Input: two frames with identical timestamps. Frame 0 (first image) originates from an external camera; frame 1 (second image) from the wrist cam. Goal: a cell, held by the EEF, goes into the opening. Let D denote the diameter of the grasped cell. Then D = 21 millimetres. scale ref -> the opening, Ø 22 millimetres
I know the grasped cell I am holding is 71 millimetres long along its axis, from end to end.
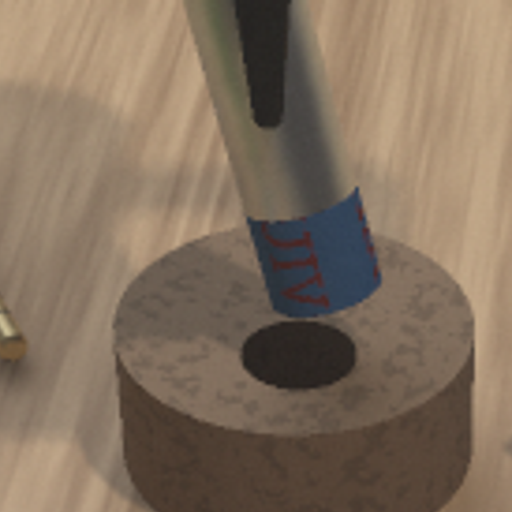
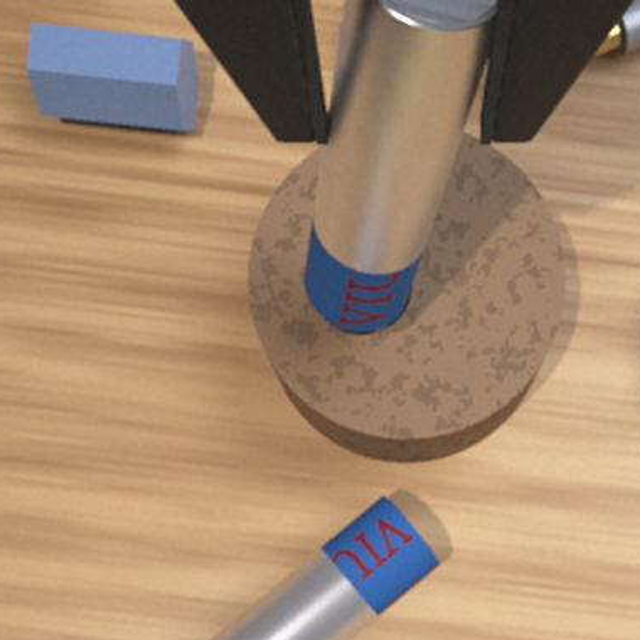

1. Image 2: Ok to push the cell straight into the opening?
Not yet. Swing the cell's tail end 12.7° left and 12.5° towards the camera, pivoting on its leading end. Shift the cell 1.1 mm right and 5.5 mm away from the camera. Then guide it straight in.
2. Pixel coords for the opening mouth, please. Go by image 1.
(298, 354)
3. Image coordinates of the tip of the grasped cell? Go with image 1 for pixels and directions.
(327, 292)
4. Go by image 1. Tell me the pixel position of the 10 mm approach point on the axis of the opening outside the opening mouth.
(297, 310)
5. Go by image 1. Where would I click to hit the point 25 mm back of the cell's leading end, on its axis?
(291, 165)
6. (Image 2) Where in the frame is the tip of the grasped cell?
(356, 285)
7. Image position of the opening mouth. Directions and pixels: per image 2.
(361, 284)
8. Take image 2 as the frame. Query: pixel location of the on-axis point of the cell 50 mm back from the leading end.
(404, 85)
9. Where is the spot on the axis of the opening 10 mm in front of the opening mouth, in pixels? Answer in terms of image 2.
(359, 265)
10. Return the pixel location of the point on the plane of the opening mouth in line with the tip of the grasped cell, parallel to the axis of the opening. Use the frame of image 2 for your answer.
(359, 310)
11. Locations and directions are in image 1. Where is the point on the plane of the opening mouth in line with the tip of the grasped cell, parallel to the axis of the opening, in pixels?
(328, 355)
